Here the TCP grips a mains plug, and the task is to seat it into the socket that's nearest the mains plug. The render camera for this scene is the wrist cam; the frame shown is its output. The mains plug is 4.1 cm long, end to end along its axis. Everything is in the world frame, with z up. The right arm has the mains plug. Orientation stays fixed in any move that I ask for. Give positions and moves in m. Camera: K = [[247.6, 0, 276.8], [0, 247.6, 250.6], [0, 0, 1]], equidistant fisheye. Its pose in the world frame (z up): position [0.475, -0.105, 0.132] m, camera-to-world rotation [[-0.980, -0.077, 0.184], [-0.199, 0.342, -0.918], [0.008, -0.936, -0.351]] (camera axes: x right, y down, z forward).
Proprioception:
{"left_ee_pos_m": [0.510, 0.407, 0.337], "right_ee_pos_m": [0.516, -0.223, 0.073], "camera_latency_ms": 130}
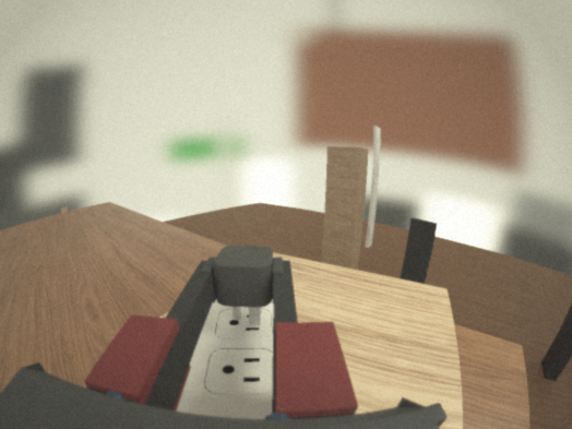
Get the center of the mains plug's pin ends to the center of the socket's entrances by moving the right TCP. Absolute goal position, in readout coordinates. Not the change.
[0.517, -0.221, 0.072]
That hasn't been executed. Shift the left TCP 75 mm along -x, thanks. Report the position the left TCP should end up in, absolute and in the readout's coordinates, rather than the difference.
[0.435, 0.407, 0.337]
